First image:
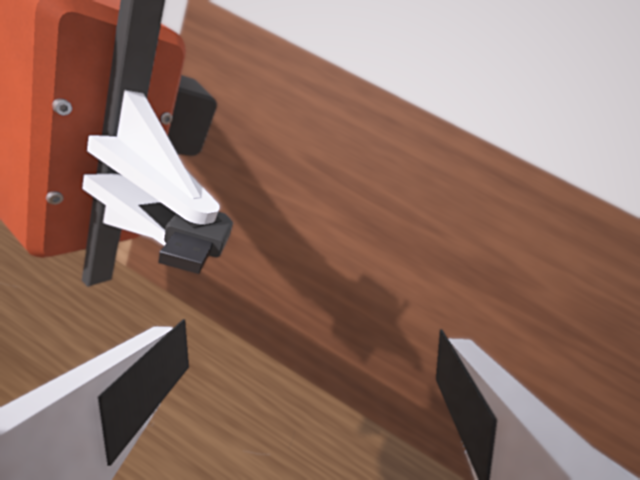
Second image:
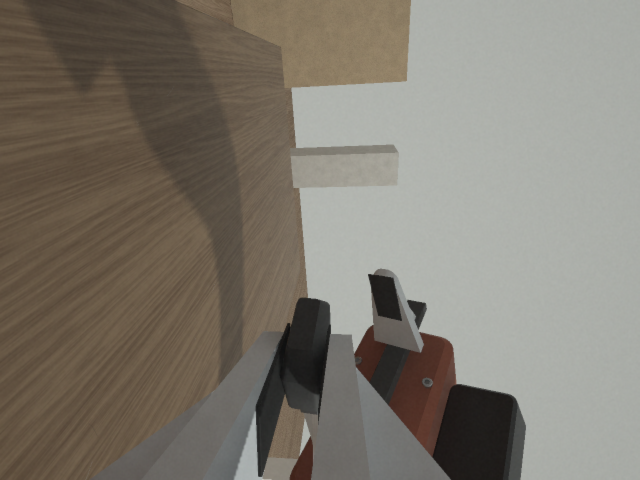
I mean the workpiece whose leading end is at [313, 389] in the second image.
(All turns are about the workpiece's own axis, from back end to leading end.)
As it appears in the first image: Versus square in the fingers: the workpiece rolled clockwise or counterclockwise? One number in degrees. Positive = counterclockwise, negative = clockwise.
5
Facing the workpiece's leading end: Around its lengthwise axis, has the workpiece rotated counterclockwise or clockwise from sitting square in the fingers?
Counterclockwise
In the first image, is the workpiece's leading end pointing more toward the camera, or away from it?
Toward
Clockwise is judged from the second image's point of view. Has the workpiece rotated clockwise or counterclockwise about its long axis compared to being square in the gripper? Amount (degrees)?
5 deg clockwise
